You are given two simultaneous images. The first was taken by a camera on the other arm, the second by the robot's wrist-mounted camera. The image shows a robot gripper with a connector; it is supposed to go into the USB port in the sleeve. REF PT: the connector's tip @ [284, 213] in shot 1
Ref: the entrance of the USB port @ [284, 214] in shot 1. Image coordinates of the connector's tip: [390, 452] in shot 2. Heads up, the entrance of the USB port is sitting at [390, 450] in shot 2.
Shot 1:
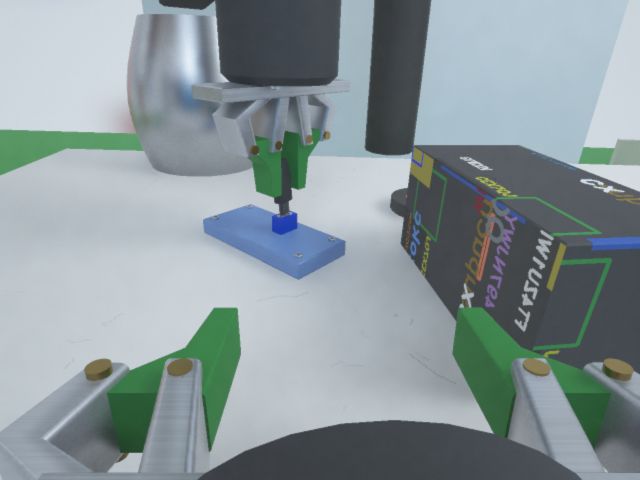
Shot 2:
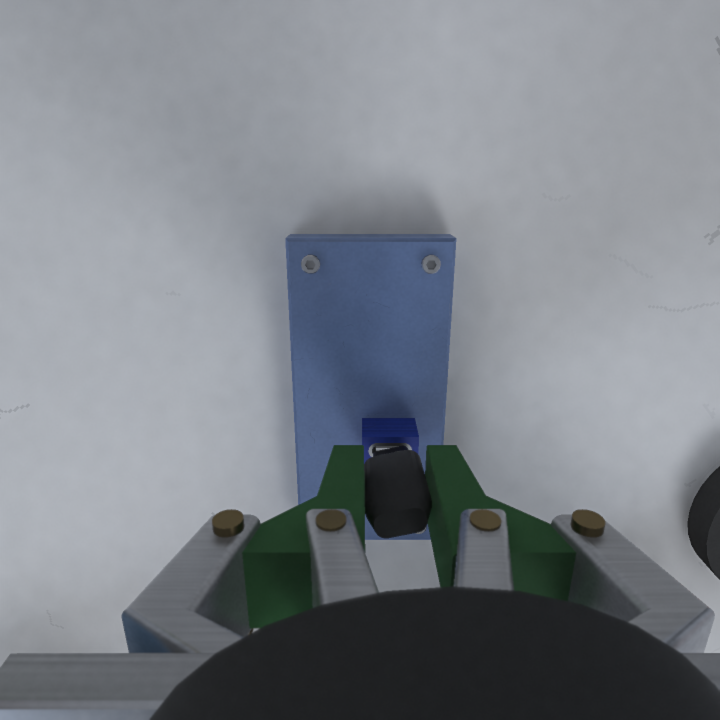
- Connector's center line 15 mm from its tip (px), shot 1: [282, 187]
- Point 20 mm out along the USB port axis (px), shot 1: [284, 180]
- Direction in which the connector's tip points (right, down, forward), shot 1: [0.06, 0.93, 0.36]
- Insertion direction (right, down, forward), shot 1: [-0.03, 0.90, 0.43]
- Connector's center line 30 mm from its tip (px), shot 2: [400, 522]
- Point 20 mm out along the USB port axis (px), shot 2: [395, 503]
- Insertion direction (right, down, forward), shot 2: [0.00, -0.34, 0.94]
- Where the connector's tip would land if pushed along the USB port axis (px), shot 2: [390, 450]
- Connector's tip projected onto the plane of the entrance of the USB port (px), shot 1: [284, 214]
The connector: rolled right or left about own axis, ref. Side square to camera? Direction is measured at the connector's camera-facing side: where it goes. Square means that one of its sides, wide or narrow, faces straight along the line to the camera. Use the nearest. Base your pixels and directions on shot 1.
Left
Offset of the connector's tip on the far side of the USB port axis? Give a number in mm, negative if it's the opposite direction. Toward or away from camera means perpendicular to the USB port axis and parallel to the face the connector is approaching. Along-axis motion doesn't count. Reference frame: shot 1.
0
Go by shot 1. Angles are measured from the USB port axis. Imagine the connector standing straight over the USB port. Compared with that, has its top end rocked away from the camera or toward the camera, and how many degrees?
Away from the camera, 5 degrees.
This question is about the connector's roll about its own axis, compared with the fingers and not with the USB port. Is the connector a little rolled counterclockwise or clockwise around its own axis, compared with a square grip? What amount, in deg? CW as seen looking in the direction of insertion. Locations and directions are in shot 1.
Counterclockwise, 12°
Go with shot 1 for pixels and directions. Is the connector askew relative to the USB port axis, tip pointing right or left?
Right
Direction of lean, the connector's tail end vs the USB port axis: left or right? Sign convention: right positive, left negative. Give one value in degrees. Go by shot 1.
-5
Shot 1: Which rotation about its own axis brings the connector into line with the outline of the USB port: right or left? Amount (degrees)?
Left, 12°
